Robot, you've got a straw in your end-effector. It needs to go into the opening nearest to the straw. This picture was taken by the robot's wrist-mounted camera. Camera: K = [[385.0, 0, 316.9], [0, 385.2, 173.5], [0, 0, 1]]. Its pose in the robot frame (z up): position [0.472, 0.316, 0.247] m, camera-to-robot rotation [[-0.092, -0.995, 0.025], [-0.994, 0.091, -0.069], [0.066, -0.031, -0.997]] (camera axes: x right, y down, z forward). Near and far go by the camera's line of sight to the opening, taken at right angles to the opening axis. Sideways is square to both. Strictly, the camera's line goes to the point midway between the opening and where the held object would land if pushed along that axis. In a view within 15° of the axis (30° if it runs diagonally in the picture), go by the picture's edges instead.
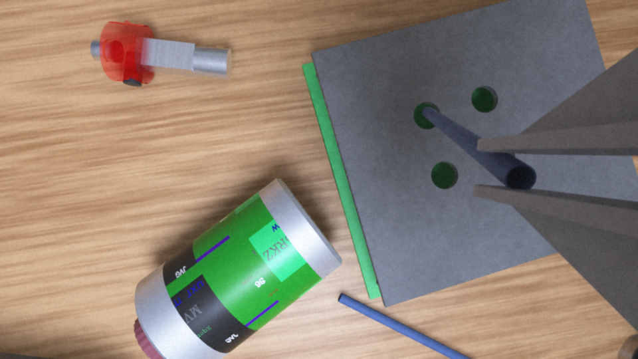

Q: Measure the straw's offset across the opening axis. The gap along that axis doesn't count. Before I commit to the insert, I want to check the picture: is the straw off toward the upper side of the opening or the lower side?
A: It's off toward the upper side in the picture.
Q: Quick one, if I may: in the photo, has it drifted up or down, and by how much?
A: Up, 1 mm
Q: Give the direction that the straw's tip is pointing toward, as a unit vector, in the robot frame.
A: [0.26, -0.23, -0.94]
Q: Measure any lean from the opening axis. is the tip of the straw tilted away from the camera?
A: yes
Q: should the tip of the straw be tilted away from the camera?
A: no
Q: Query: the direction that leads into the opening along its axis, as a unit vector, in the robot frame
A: [0.00, 0.00, -1.00]
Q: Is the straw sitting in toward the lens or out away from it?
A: in
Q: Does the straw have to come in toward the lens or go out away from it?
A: out
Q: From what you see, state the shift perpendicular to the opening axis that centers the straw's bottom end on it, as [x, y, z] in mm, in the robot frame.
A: [-0.4, -2.7, 0.0]
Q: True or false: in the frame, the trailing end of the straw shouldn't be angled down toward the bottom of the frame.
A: True
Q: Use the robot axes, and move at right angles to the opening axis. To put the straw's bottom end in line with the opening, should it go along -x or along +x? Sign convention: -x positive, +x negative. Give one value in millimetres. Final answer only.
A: 0
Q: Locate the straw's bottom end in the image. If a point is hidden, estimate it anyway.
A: [427, 112]
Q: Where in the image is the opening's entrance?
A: [427, 115]
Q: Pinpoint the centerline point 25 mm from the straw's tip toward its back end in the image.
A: [434, 117]
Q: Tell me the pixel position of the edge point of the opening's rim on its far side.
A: [439, 109]
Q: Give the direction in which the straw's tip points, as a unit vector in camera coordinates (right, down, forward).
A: [0.14, -0.25, 0.96]
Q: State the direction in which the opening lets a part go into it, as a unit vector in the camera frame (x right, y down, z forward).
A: [-0.07, 0.03, 1.00]
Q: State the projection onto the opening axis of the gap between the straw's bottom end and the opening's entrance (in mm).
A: 9
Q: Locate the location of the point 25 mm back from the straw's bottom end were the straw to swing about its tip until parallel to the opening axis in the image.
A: [446, 102]
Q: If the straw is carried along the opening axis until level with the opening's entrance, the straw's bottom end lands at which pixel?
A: [422, 115]
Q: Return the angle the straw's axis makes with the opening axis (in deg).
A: 20.2
